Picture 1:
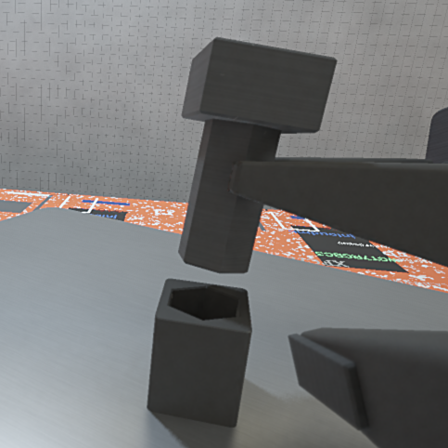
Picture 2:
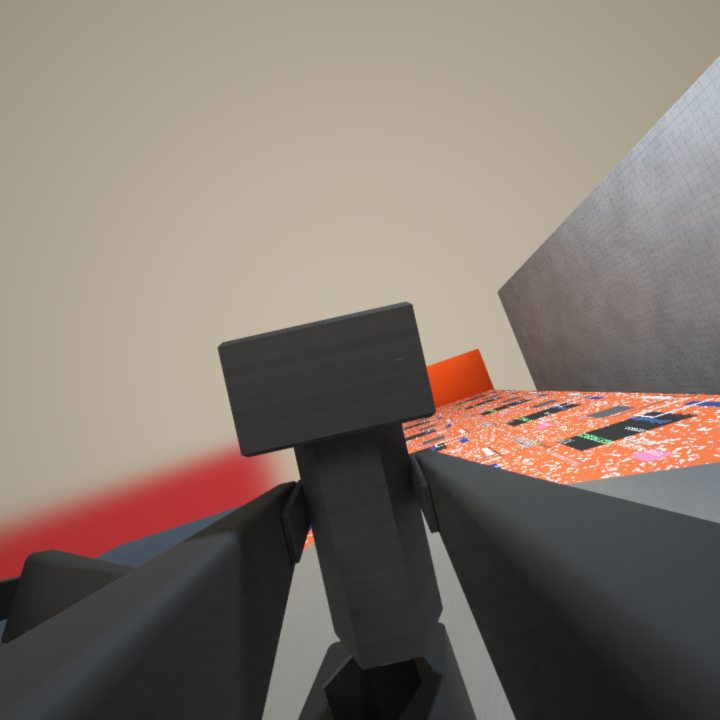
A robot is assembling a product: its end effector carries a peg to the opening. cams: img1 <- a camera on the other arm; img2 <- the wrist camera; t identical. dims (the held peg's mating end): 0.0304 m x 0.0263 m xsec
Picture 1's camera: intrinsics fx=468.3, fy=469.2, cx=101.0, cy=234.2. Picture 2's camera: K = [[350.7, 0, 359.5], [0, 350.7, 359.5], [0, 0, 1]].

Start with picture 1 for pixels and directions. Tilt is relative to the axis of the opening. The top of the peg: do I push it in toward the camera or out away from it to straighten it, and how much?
In toward the camera, 8 degrees
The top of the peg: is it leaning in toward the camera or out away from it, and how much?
Out away from the camera, 8 degrees
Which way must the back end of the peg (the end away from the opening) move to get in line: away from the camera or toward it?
Toward it
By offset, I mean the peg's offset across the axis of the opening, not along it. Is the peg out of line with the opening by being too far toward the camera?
No
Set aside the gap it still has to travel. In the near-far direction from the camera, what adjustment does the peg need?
Move it nearer the camera.
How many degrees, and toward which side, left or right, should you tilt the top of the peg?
5 degrees, left
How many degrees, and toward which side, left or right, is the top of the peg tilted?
5 degrees, right
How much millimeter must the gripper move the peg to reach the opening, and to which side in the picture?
1 mm to the left
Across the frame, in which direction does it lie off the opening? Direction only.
right
